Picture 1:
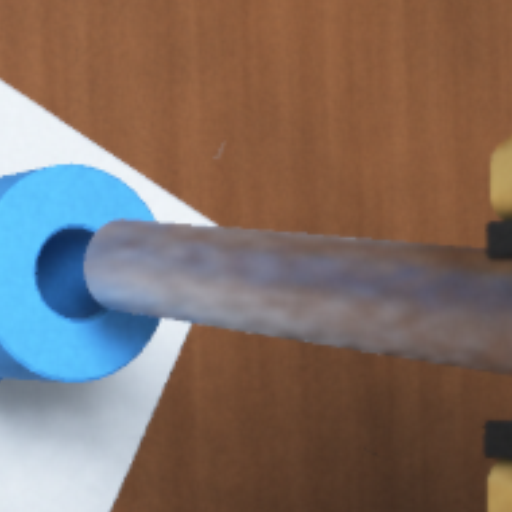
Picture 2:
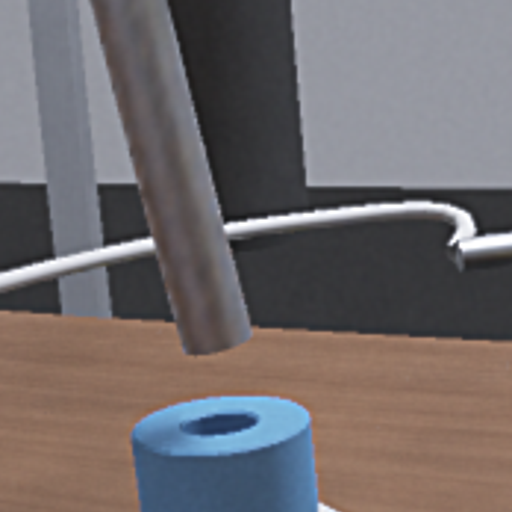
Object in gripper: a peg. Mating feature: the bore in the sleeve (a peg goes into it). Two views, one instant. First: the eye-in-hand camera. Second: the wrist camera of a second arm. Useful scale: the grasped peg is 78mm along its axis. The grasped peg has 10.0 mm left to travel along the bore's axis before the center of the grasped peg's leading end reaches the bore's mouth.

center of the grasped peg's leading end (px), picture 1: [121, 264]
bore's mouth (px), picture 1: [78, 273]
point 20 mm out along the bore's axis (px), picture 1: [186, 265]
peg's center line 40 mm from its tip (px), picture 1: [446, 304]
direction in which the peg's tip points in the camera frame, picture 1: [-0.62, -0.12, 0.77]
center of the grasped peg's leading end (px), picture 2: [217, 342]
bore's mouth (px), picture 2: [219, 422]
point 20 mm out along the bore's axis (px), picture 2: [202, 262]
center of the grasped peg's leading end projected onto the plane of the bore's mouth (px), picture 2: [226, 420]
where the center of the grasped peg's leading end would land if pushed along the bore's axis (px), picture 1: [71, 268]
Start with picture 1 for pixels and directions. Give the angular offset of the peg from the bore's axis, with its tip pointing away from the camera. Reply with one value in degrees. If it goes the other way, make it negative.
-6
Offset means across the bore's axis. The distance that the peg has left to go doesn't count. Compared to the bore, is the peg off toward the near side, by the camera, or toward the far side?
Toward the near side, 1 mm.
